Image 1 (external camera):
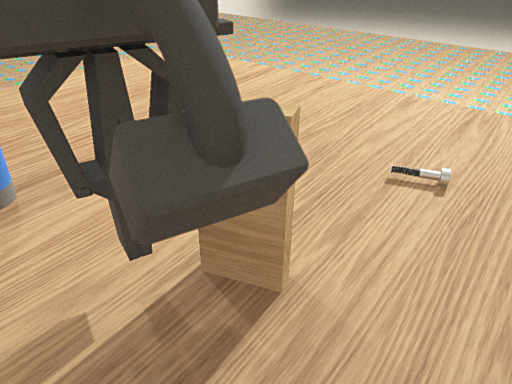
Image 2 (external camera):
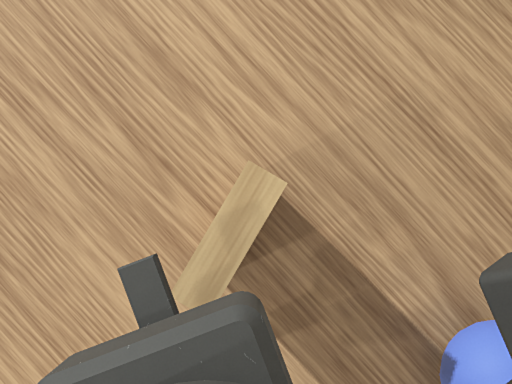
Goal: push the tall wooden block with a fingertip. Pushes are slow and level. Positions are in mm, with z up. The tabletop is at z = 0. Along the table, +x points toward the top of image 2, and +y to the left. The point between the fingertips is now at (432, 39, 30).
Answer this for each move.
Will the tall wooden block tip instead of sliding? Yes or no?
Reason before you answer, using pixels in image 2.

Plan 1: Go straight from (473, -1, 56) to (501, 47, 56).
Center of mass: (234, 230)
Path: (321, 282) to (214, 219)
The push is 56 mm up, and the edge of the base is 8 mm past the center of mass.
Tipping takes table friction over about 0.1, and most tables have more.
Answer: Yes
